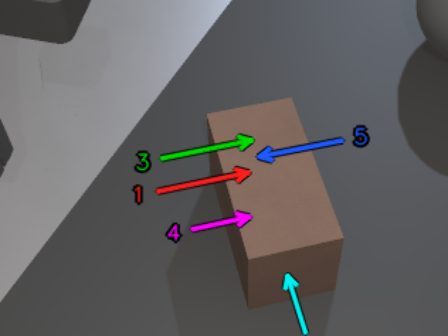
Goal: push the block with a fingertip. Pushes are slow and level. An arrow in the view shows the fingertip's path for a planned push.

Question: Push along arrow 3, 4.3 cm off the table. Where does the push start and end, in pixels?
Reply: From [161, 158] to [251, 140]

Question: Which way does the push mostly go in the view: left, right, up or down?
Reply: right

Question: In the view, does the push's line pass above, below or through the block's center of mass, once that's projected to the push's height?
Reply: Above it

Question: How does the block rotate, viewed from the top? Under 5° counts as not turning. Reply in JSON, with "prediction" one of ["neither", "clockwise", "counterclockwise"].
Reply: {"prediction": "clockwise"}
